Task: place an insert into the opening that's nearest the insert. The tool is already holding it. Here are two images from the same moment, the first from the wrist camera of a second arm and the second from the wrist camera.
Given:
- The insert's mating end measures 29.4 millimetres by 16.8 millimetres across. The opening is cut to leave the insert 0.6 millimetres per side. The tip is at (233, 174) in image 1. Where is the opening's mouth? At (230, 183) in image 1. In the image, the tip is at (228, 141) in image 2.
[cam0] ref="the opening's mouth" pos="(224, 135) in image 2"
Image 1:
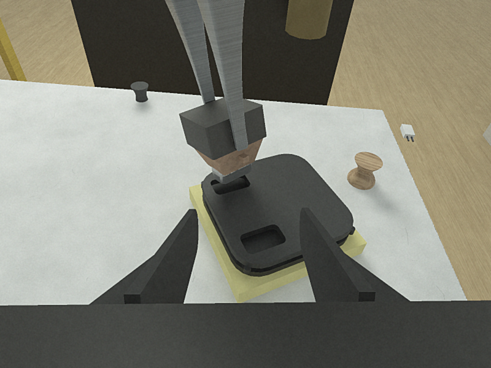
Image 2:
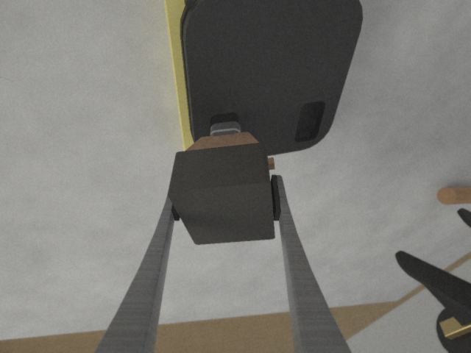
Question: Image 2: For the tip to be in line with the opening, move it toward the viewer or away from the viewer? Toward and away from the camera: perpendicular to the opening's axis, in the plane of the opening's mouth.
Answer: Away
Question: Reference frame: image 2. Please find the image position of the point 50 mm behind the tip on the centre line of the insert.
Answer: (227, 210)
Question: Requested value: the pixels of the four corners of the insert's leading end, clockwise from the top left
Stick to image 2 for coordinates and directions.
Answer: (210, 124), (238, 120), (244, 156), (220, 158)
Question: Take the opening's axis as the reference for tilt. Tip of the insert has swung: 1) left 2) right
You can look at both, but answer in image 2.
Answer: 2
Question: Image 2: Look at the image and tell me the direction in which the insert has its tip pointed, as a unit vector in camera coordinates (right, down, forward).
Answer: [0.00, -0.75, 0.66]
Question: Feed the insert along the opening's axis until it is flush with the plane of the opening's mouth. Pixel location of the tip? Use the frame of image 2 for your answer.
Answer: (224, 132)
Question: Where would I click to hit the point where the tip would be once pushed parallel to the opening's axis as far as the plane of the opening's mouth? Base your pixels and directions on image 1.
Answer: (232, 182)
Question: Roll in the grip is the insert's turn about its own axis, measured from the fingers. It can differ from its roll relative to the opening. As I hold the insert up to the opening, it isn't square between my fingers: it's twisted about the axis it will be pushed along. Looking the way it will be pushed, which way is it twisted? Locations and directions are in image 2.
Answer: Counterclockwise
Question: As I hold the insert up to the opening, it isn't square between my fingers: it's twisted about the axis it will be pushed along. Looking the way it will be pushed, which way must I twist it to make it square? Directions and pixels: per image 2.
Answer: Clockwise
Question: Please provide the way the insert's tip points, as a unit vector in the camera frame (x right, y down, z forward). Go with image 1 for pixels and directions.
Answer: [0.15, 0.84, 0.53]
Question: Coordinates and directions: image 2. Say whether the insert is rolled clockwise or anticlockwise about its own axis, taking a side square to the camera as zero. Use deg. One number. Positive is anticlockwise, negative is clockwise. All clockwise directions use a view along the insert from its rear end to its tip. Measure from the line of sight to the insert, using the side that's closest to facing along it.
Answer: 10
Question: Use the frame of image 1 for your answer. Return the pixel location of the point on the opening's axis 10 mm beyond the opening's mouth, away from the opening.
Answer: (230, 174)
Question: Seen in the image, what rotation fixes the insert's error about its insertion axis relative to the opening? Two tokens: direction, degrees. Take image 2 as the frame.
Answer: clockwise 11
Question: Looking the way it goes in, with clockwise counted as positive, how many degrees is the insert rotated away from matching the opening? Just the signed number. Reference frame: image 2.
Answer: -11
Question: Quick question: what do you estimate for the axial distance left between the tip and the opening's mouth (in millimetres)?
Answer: 9.5 mm
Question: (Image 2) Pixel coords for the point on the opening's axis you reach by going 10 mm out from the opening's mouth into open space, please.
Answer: (228, 144)
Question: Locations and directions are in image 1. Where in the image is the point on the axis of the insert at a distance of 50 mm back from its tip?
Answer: (221, 115)
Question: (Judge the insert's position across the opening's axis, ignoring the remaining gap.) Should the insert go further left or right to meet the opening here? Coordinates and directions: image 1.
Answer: left
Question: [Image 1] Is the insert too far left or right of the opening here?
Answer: right
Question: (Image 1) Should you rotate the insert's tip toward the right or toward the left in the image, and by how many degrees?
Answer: Toward the left, 12°
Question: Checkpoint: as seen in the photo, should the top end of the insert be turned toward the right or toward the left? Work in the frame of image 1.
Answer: right
